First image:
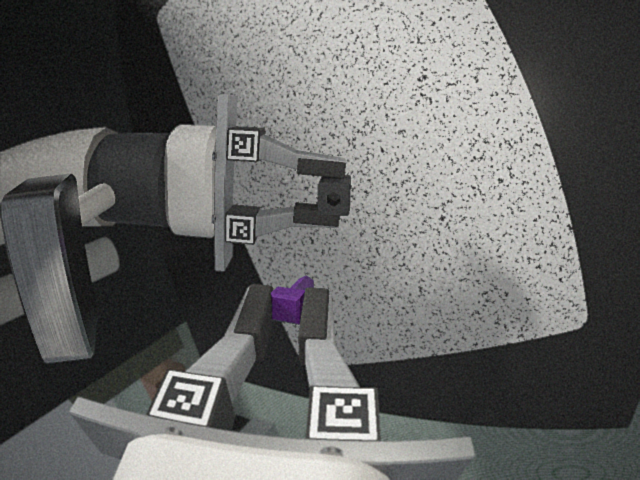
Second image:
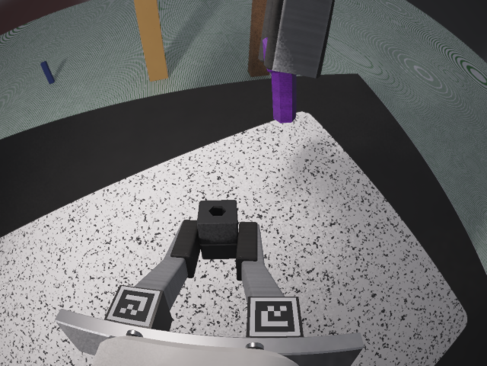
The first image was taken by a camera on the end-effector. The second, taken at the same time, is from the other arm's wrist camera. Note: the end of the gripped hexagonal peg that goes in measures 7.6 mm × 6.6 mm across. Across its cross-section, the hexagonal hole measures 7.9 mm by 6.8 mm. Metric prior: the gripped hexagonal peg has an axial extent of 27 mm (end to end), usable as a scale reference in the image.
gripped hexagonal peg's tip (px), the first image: (306, 283)
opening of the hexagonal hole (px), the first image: (333, 199)
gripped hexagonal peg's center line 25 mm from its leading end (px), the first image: (285, 308)
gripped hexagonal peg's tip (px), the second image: (284, 117)
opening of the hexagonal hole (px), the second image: (217, 210)
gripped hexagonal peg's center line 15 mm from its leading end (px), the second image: (283, 75)
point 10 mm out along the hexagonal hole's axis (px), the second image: (216, 192)
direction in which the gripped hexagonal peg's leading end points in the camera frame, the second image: [0.09, 0.73, 0.68]
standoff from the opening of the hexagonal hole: 45 mm
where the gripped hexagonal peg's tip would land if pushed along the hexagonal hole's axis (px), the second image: (275, 221)
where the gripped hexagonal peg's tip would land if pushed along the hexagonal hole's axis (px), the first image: (318, 243)
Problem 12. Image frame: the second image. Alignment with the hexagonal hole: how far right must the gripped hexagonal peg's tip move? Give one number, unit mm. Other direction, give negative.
-25
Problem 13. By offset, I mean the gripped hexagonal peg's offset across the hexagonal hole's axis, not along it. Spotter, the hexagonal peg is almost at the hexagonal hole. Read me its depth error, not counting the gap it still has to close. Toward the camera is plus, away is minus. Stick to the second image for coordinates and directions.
+6 mm
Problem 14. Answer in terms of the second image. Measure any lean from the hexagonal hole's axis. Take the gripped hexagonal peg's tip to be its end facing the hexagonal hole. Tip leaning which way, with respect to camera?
Away from the camera.
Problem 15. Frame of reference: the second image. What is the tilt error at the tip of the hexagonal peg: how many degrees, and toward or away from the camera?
10° away from the camera
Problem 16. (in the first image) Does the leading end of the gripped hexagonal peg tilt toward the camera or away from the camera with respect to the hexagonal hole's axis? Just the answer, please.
away
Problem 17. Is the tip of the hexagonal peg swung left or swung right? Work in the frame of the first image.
It's swung right.
